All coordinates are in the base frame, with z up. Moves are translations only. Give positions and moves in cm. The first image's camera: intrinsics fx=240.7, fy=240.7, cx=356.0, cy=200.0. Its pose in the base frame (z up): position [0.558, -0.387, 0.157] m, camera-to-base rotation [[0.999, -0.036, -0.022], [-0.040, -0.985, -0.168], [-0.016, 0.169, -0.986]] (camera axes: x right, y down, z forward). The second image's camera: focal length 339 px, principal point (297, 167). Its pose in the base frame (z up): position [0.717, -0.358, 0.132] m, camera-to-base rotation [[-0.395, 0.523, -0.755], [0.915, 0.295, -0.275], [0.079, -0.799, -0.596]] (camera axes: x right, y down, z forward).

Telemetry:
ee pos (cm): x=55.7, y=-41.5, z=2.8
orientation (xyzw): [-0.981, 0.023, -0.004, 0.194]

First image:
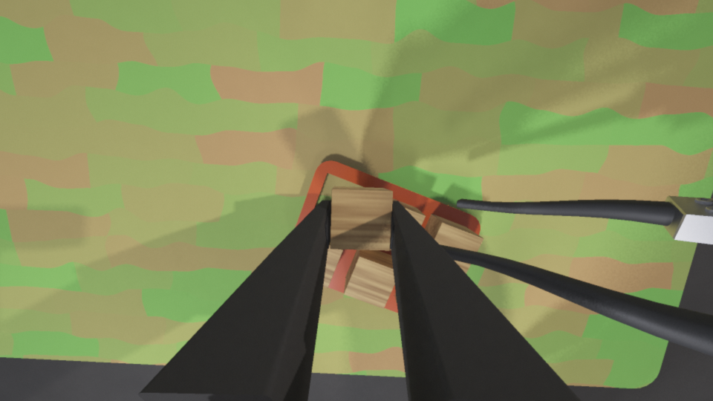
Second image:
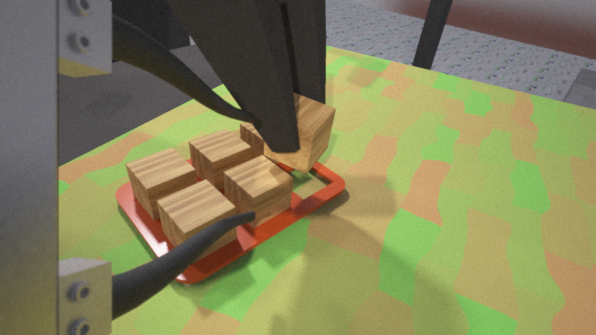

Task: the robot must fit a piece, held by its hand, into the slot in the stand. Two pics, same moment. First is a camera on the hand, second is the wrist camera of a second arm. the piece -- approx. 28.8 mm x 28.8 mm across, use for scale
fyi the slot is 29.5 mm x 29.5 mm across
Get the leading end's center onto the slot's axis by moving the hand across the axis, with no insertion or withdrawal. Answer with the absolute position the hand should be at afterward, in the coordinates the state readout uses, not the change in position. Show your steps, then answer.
Now at x=55.7, y=-41.5, z=2.8
Move by x=-1.3, y=0.3, z=0.0
x: 55.7 - 1.3 = 54.4
y: -41.5 + 0.3 = -41.2
z: 2.8 + 0.0 = 2.8
Answer: x=54.4, y=-41.2, z=2.8
